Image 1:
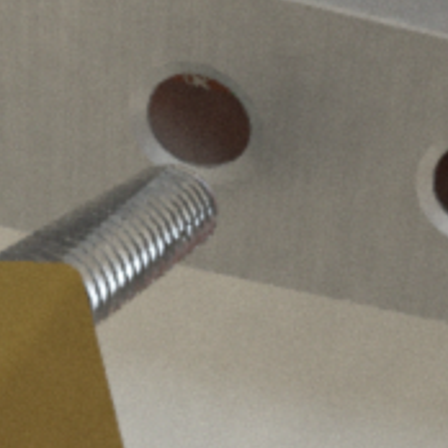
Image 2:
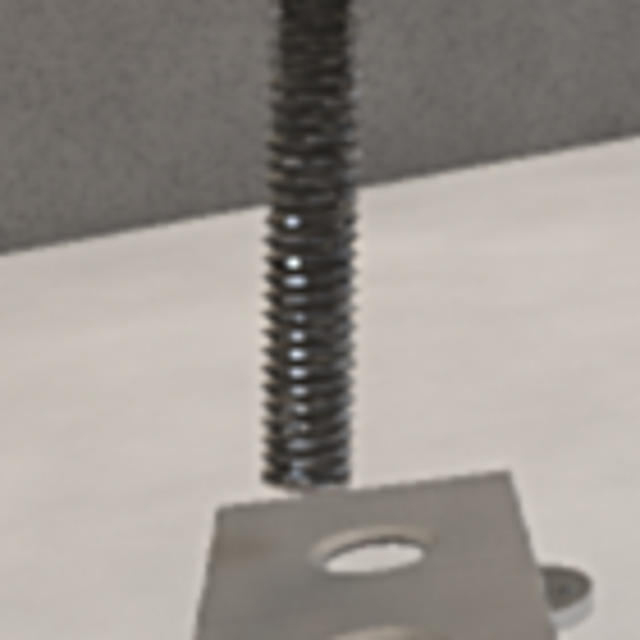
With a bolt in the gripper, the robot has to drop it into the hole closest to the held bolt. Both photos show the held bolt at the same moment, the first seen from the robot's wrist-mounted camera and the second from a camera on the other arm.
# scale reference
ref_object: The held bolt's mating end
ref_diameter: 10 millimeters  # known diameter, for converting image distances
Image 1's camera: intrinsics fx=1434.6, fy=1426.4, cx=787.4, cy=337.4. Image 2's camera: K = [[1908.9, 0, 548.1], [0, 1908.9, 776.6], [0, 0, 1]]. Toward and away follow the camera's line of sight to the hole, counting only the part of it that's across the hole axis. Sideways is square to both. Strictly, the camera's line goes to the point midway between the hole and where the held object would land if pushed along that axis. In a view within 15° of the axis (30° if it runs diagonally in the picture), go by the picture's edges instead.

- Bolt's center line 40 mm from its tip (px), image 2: (314, 84)
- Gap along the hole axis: 8.3 mm

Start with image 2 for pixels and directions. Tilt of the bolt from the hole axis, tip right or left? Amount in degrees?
Left, 10°

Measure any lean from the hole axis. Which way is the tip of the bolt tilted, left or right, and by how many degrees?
Left, 10 degrees
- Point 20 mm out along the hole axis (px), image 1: (123, 201)
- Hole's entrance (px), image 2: (373, 547)
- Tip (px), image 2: (306, 483)
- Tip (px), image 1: (174, 207)

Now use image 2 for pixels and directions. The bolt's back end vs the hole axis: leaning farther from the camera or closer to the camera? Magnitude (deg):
Farther, 1°
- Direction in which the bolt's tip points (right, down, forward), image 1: [-0.01, -0.35, 0.94]
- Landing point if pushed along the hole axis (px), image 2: (318, 557)

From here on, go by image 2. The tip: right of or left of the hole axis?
Left

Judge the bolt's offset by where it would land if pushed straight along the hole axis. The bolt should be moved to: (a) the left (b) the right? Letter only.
b
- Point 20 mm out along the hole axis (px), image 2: (346, 366)
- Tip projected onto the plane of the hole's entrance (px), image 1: (201, 175)
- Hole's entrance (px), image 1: (196, 124)
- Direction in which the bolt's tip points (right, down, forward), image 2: [-0.07, 0.91, 0.40]
